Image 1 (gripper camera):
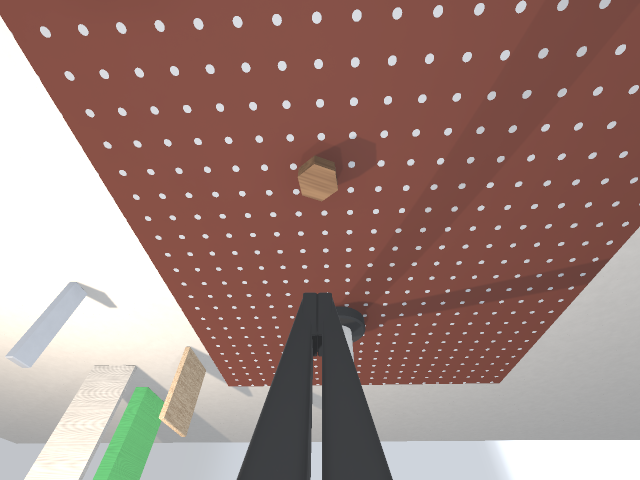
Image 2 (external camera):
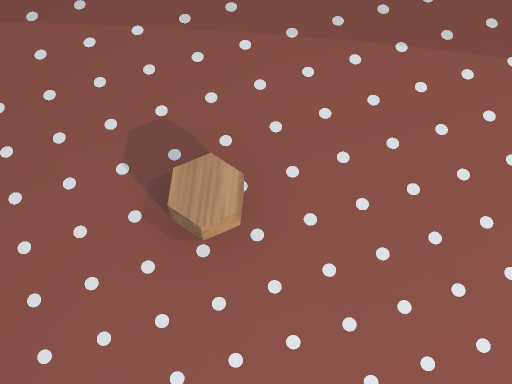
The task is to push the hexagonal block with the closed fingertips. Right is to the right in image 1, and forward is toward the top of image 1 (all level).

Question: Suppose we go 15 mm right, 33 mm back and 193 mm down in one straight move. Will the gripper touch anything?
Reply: Yes.
